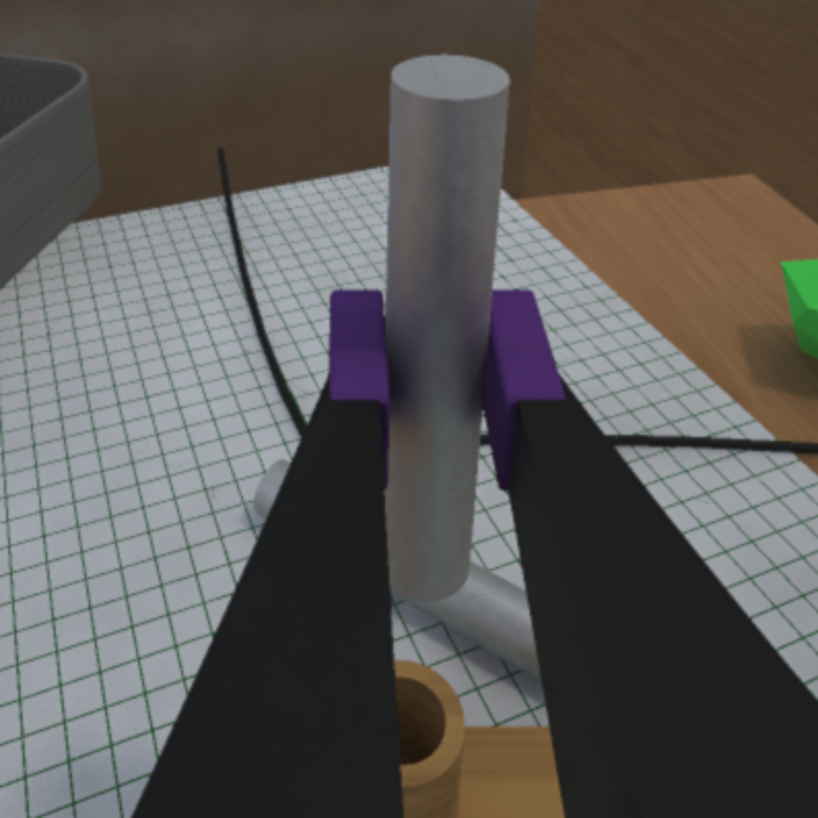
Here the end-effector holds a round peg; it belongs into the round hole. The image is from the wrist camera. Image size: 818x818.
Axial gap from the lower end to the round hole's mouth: 38.1 mm
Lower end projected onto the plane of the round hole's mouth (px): x=416, y=708
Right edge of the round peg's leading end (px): x=469, y=565
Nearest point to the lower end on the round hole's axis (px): x=408, y=571
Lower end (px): x=424, y=561
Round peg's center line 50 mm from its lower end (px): x=437, y=318
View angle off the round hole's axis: 33°
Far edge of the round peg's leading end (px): x=425, y=524
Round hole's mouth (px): x=402, y=719
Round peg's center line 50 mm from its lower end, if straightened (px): x=437, y=318
